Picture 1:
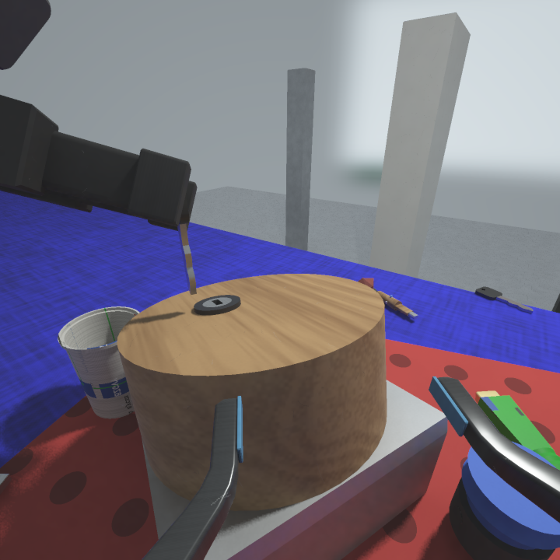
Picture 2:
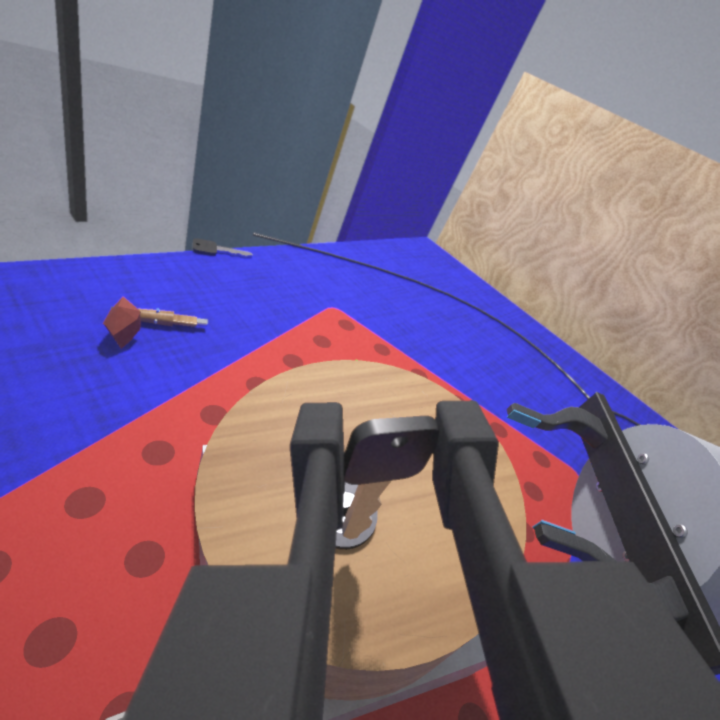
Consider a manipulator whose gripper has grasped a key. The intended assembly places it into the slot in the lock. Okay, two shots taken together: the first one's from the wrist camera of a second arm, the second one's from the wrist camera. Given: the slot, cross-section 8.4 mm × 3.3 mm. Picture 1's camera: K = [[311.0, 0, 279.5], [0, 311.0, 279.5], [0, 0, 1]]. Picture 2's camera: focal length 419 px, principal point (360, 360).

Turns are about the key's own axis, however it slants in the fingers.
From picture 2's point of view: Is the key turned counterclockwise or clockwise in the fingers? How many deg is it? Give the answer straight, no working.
Counterclockwise, 15°
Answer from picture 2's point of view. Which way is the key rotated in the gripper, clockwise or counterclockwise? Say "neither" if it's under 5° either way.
Counterclockwise
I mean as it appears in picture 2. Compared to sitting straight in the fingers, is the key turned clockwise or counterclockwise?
Counterclockwise
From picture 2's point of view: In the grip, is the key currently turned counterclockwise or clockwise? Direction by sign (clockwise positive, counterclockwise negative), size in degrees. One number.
-15
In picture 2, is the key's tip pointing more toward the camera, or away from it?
Away
